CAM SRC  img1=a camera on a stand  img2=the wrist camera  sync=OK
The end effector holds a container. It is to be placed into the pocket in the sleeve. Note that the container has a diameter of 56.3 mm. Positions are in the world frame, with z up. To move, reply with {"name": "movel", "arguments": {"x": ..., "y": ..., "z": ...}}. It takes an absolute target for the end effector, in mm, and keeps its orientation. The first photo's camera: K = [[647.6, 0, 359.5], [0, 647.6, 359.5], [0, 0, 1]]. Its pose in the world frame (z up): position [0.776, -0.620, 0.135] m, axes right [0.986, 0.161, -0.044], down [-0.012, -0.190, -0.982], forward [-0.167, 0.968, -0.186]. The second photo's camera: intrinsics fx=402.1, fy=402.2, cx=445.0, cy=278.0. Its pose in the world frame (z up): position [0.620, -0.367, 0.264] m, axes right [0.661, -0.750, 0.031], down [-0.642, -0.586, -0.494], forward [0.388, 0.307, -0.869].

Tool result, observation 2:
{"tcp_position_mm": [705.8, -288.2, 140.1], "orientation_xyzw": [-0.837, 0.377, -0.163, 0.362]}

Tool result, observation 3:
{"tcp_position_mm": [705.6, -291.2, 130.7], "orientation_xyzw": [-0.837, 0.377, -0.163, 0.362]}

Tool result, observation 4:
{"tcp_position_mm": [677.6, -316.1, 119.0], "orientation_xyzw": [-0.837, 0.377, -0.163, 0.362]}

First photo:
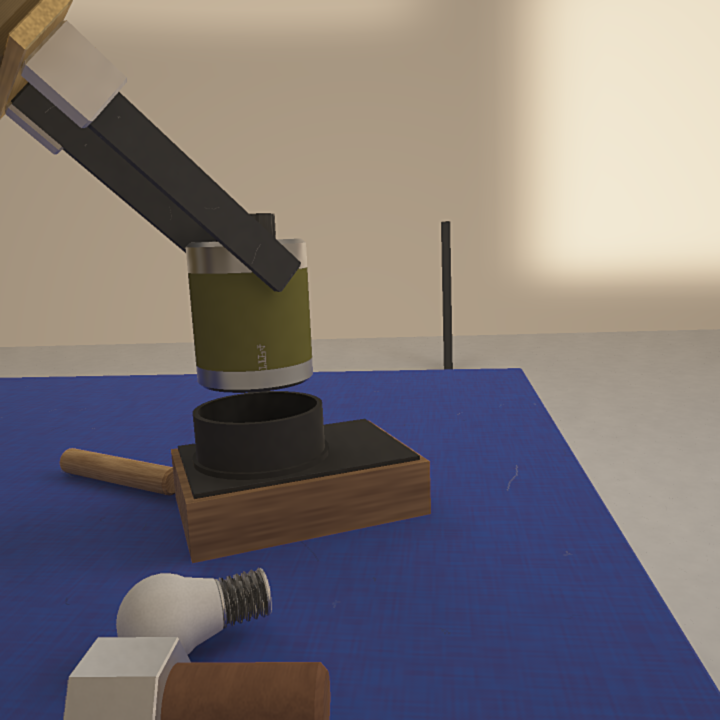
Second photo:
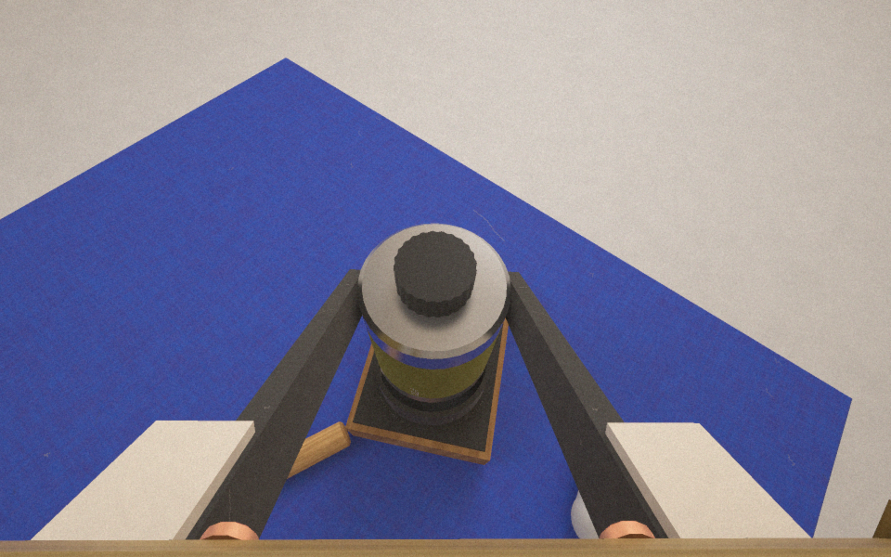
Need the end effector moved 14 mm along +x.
{"name": "movel", "arguments": {"x": 691.6, "y": -316.1, "z": 119.0}}
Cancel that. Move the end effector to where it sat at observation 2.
{"name": "movel", "arguments": {"x": 705.8, "y": -288.2, "z": 140.1}}
